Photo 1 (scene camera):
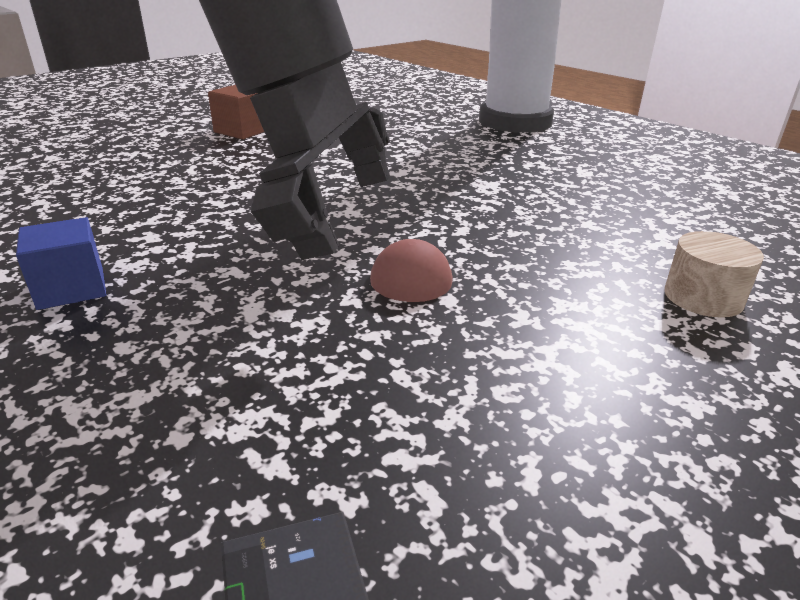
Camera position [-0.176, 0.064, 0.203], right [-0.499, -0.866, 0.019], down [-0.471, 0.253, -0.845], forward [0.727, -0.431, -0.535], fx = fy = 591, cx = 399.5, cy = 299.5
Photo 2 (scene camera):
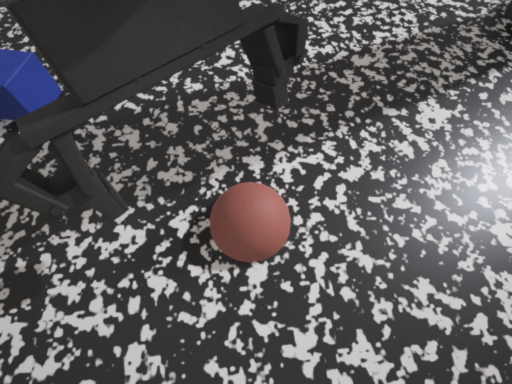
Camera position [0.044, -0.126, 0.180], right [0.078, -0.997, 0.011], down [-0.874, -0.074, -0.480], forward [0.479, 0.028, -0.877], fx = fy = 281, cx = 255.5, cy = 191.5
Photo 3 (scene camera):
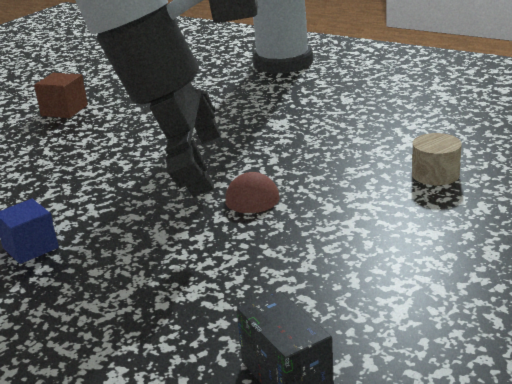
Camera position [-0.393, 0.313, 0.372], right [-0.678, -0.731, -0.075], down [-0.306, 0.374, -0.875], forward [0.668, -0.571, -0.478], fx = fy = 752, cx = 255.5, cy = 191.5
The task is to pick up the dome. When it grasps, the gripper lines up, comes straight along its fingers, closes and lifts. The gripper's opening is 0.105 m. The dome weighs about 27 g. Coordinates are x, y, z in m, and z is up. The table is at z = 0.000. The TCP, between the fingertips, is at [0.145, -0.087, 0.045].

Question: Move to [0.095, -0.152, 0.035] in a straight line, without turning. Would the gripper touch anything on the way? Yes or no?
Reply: No
